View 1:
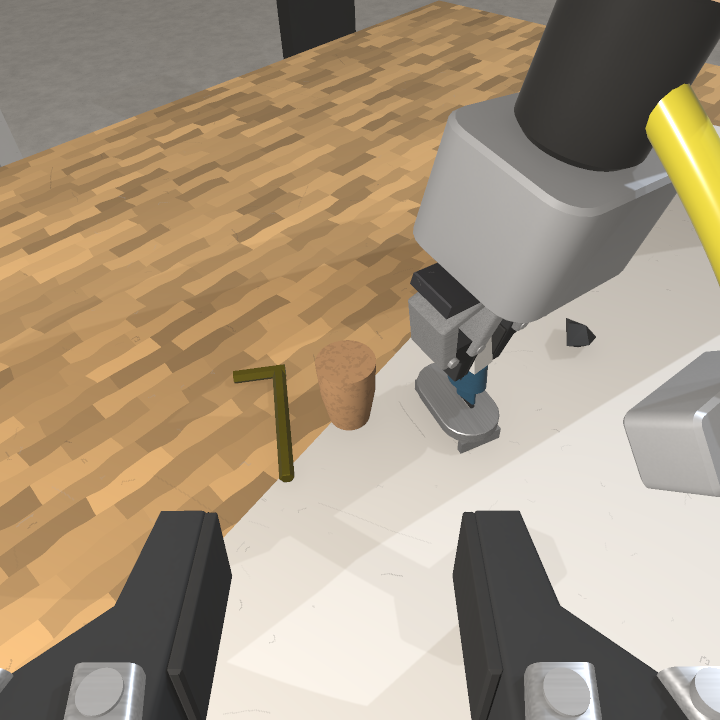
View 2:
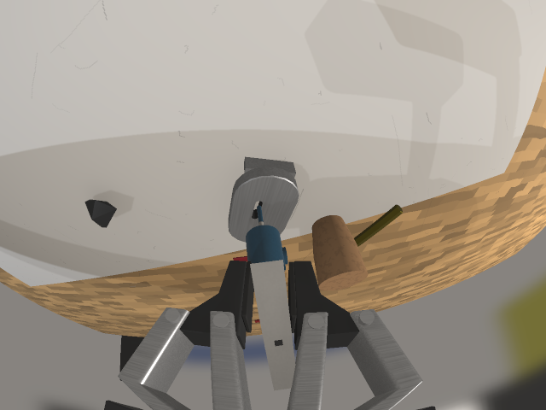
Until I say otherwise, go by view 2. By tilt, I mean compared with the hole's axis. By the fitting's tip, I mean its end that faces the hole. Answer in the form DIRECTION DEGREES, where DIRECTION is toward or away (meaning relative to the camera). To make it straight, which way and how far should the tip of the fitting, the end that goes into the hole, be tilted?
away 3
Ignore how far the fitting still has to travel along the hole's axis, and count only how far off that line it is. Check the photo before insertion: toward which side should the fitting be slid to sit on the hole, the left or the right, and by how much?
The left, 1.0 mm
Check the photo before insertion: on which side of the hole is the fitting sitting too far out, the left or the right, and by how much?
The right, 1.0 mm
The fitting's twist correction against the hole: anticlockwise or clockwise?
The twist correction is clockwise.
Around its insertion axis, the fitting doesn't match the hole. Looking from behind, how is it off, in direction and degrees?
Counter-clockwise by 15°
